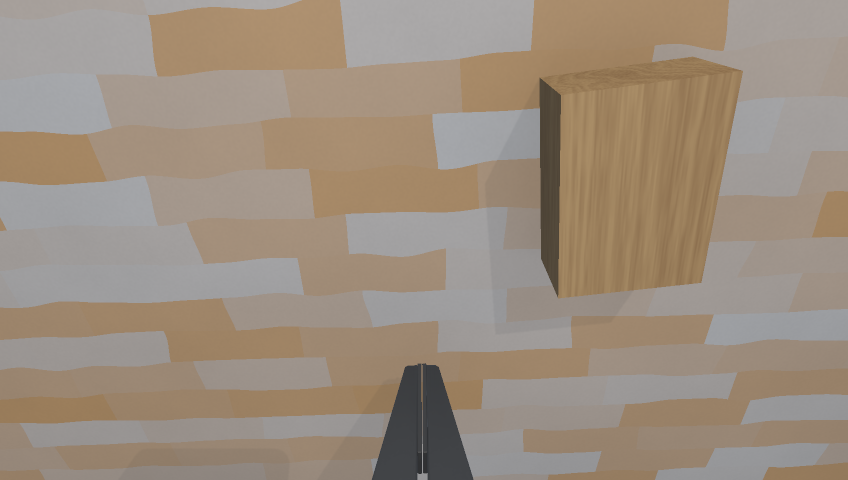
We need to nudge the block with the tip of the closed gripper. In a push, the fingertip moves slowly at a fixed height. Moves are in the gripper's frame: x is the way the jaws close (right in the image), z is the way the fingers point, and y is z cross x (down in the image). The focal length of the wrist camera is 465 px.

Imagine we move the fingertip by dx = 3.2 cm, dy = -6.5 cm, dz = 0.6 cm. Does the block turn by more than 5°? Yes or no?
Yes

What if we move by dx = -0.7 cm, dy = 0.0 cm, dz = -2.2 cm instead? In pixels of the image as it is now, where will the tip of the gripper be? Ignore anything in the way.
[392, 446]
